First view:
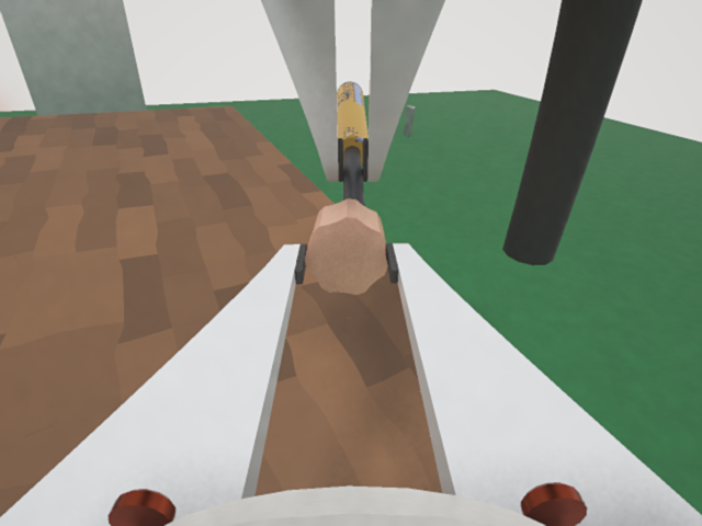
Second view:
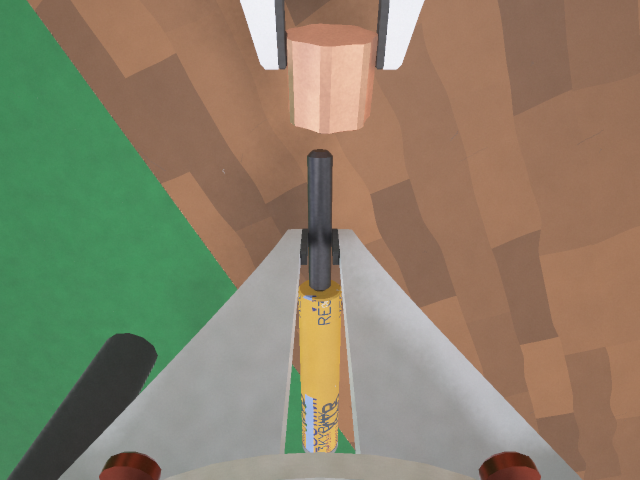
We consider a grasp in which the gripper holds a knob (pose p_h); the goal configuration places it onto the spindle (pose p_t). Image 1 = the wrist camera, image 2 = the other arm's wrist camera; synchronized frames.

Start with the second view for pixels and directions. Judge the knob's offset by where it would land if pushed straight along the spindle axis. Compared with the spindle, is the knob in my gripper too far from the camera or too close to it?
It's too far from the camera.
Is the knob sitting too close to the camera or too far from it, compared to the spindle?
Too far
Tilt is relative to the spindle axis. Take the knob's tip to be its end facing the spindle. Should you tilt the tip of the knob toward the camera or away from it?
toward
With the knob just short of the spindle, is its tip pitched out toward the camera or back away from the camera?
Back away from the camera
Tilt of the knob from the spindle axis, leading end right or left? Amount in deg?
Left, 1.1°
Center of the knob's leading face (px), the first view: (347, 234)
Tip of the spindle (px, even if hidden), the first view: (354, 211)
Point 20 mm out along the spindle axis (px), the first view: (355, 246)
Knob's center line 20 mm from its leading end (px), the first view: (346, 255)
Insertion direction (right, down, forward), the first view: [-0.01, -0.64, 0.77]
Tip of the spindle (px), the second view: (319, 150)
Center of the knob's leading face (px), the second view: (328, 116)
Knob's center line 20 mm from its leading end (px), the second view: (330, 41)
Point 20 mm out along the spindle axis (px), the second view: (319, 77)
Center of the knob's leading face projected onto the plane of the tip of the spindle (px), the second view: (328, 148)
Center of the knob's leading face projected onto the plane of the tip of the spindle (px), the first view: (347, 218)
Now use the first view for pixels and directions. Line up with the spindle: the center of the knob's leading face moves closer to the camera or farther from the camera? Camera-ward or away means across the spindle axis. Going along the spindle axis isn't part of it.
Closer
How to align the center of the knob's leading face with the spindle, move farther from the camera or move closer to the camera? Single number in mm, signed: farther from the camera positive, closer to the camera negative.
-3
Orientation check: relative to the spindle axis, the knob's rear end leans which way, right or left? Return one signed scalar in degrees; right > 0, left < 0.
-0.5
